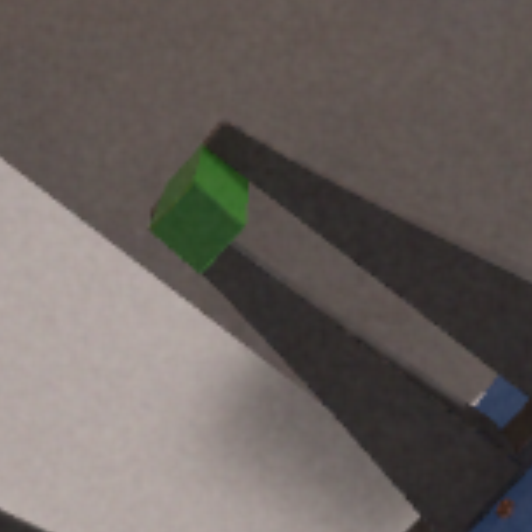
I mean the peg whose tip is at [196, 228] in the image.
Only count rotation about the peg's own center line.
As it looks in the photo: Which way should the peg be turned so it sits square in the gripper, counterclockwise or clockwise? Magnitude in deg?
4° counterclockwise

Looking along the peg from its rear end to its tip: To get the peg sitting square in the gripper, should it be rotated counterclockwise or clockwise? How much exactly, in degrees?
4° clockwise
